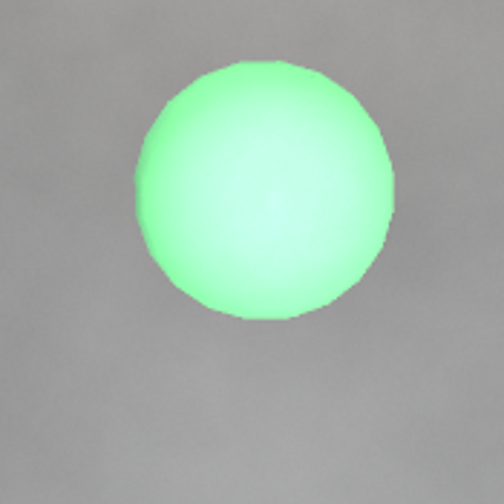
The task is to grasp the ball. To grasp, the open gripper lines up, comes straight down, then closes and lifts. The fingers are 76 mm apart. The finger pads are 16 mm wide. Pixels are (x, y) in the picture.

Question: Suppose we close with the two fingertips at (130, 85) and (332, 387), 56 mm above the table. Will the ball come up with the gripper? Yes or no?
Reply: No
